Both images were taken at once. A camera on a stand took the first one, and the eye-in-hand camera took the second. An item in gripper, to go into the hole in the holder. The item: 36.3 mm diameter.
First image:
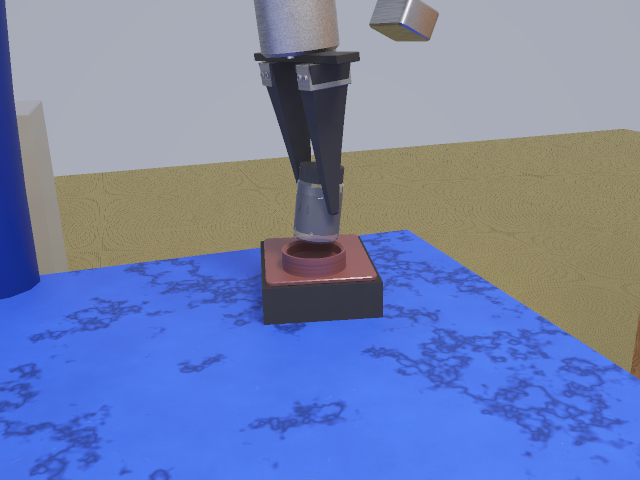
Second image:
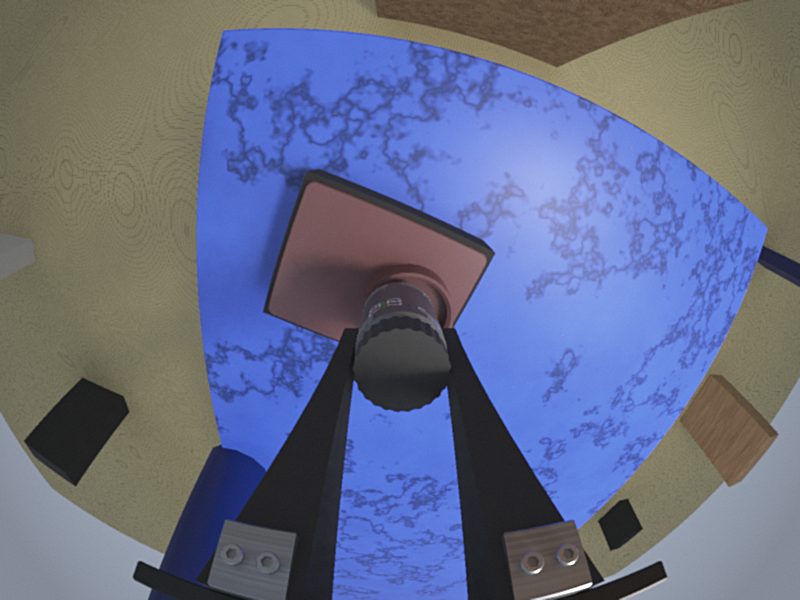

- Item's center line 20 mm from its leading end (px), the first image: [317, 213]
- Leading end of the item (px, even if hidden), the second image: [398, 315]
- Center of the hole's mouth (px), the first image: [313, 248]

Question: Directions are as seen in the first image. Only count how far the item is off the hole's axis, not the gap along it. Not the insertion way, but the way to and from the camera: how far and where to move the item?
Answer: 7 mm closer to the camera
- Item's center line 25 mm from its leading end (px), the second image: [399, 335]

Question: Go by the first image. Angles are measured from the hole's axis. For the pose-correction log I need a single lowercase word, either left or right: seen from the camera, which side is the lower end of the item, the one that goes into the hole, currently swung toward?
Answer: left

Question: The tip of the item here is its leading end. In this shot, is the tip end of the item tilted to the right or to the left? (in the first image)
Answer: It's tilted to the left.
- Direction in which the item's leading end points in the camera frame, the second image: [-0.03, -0.30, 0.95]
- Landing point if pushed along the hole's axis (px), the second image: [398, 309]

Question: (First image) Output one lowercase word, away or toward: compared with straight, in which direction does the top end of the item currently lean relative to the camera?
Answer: away
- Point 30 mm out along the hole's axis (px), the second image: [409, 347]
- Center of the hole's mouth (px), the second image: [407, 317]
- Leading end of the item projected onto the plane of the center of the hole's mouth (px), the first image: [315, 245]
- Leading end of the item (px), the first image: [315, 237]

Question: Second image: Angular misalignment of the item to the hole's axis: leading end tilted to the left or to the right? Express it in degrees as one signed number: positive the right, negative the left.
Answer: -1
